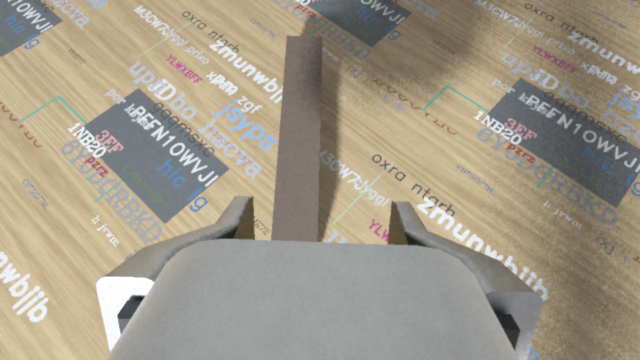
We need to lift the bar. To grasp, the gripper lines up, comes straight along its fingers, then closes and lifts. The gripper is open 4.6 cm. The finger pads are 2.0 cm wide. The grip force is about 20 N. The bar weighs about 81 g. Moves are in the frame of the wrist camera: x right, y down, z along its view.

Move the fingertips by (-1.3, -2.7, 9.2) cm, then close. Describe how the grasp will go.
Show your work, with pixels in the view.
Open fingertips: (257, 158) and (339, 161)
Their height above the table: 2.1 cm
Way in: clear.
The fingers overlap it by 2.4 cm from their tips.
Width at the pads: 2.2 cm
Once gripped, the pads press on it head-on.
Weight: about 81 g
Center of mass: (300, 139)
The pads can hold that.
Answer: It's held firmly, and lifts cleanly.

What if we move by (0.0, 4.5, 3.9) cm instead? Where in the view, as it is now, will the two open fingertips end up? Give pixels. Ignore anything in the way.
(268, 317) and (374, 321)

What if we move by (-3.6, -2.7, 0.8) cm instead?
(159, 144) and (286, 149)
